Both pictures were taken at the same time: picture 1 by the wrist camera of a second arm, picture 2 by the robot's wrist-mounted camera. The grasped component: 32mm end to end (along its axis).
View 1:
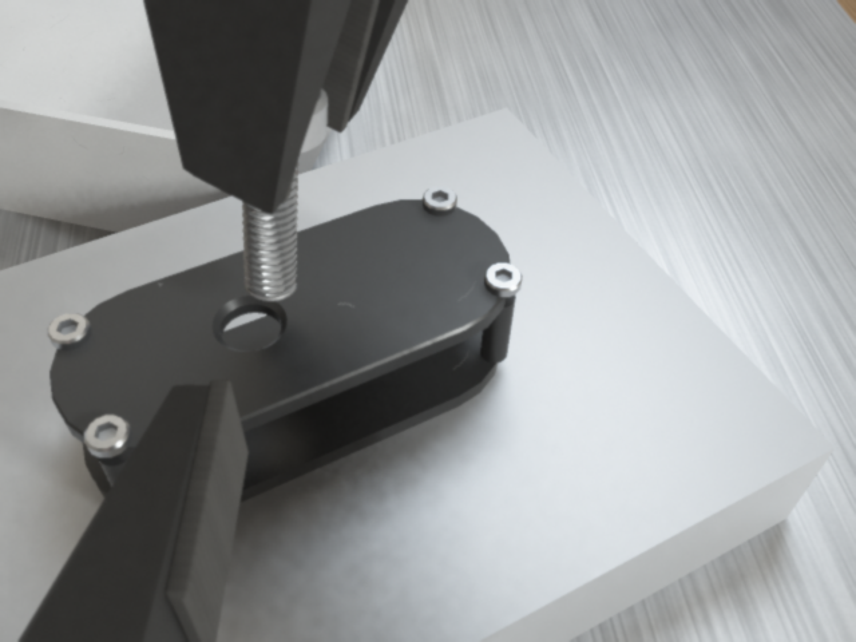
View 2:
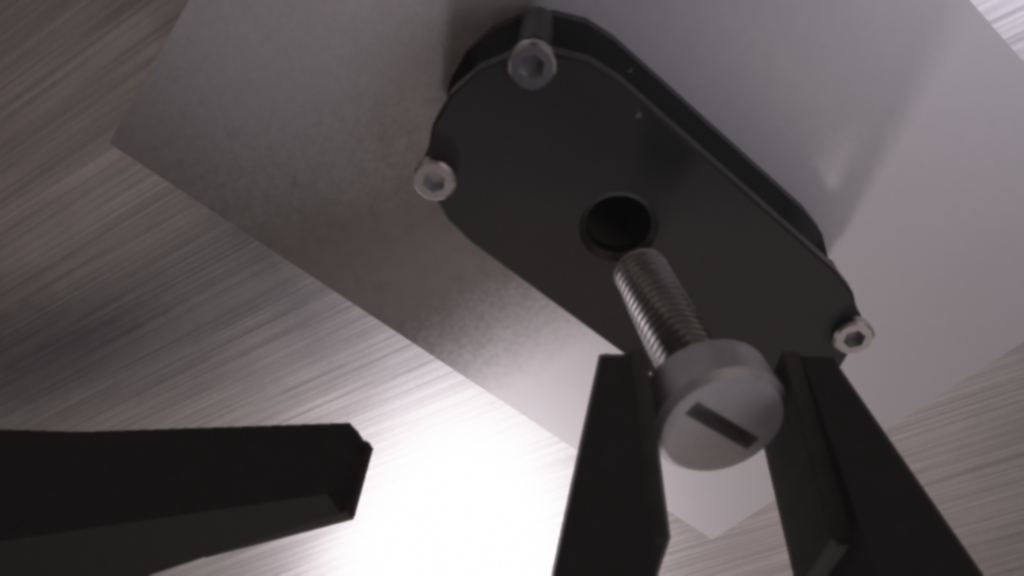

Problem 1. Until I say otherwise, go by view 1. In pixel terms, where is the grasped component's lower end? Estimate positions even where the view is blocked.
(270, 286)
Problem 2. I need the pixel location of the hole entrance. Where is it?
(249, 322)
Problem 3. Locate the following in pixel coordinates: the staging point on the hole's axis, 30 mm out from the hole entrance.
(220, 175)
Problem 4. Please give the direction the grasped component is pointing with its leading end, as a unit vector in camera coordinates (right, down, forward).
[-0.10, 0.78, 0.62]
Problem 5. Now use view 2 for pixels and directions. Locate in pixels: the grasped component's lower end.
(639, 270)
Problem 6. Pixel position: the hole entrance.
(618, 227)
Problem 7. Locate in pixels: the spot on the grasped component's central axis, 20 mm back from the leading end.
(686, 358)
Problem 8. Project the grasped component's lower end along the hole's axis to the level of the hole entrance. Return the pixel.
(636, 246)
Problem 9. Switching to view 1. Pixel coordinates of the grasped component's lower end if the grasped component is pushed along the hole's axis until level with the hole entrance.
(275, 315)
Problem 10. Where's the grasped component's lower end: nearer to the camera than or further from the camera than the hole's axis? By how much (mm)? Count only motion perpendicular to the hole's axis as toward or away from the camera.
1 mm further
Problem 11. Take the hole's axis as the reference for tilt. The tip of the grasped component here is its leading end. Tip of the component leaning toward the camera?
Yes
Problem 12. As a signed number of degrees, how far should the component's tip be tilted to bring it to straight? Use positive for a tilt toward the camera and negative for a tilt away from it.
-10°
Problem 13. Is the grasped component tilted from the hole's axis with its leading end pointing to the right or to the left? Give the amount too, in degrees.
7° left
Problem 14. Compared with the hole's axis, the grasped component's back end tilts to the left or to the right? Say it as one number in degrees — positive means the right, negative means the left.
7
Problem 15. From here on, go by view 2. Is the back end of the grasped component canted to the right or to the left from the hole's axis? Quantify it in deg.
12° right
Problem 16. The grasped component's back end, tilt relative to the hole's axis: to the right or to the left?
right
